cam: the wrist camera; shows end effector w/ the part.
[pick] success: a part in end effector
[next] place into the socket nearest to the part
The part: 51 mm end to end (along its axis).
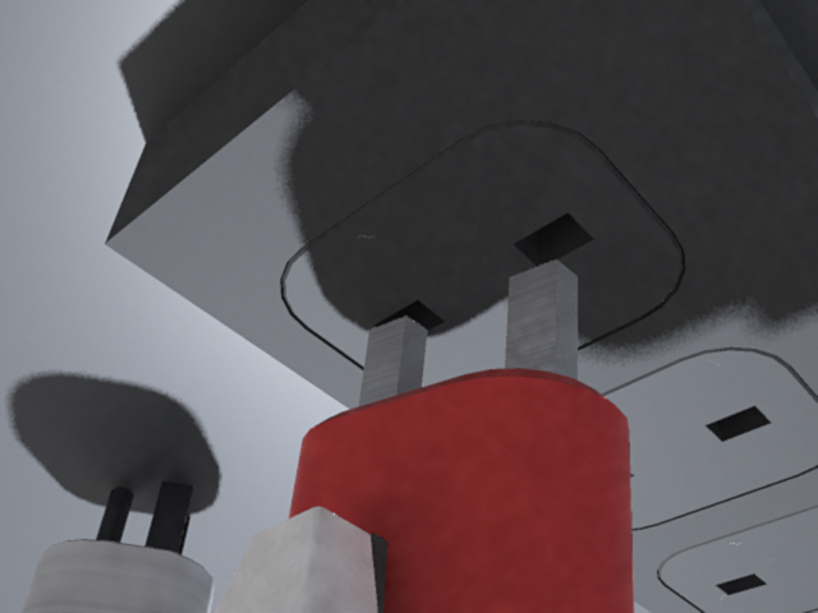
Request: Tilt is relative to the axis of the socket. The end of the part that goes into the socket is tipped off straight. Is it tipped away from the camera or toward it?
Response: toward

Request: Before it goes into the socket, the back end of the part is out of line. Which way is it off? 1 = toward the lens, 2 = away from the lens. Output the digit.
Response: 2

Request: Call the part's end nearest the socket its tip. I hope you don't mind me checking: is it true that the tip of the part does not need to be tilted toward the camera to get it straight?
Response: Yes

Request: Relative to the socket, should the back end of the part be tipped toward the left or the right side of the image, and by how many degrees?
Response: Toward the right side, 4 degrees

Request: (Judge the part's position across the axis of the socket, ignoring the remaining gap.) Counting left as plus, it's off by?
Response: 1.3 mm

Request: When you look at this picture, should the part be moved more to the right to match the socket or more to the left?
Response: right

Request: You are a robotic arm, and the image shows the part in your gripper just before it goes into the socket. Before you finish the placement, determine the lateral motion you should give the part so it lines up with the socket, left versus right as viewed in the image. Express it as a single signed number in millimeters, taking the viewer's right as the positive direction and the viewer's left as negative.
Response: +1.3 mm
